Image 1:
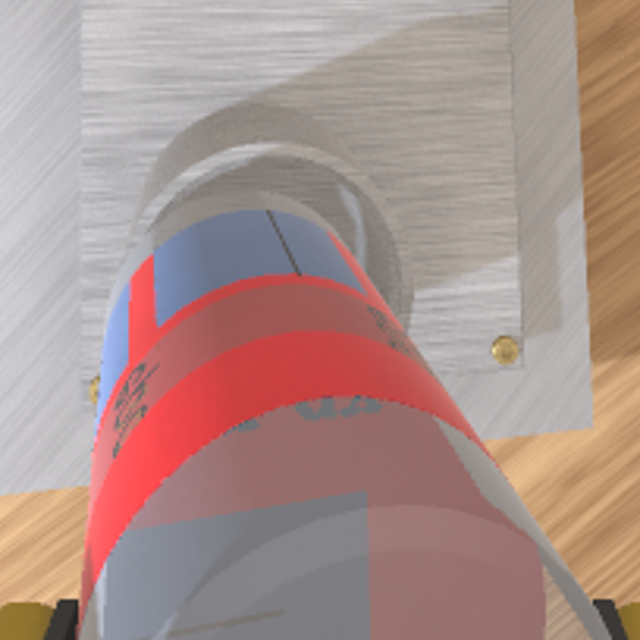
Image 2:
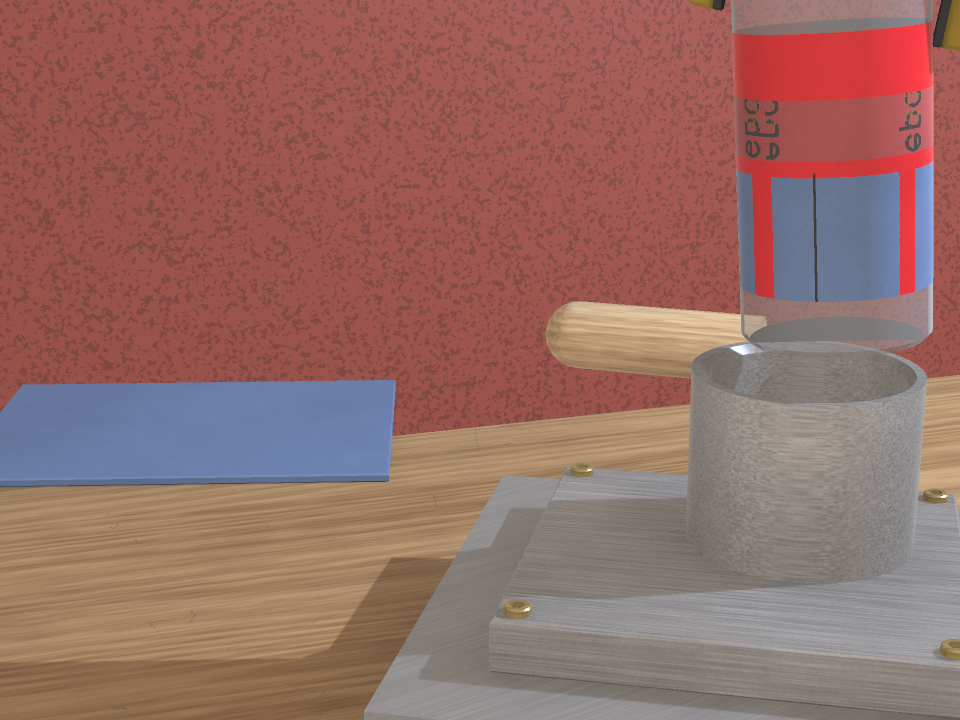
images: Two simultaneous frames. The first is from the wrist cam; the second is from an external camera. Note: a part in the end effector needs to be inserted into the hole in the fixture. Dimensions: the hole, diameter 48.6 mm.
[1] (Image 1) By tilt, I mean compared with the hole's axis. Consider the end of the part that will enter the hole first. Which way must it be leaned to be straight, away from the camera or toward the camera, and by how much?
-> Away from the camera, 2°
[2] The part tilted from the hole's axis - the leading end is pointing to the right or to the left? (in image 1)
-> Left
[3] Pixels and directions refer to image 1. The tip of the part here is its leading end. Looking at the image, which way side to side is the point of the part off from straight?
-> Left
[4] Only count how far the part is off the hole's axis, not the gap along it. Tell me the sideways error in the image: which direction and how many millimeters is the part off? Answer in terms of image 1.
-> Left, 6.3 mm
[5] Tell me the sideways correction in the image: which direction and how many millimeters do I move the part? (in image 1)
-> Right, 6.3 mm
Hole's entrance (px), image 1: (268,295)
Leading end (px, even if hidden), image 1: (236,317)
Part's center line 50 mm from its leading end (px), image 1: (281,487)
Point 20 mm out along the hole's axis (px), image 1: (276,340)
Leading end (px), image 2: (836,336)
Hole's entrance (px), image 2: (807,370)
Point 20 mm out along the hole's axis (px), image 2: (812,292)
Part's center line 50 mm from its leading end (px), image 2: (832,132)
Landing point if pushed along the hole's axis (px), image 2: (833,371)
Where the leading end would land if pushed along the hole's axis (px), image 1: (234,297)
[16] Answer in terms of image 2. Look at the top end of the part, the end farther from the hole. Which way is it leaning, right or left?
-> Left
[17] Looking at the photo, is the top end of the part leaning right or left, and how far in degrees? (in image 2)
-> Left, 4°
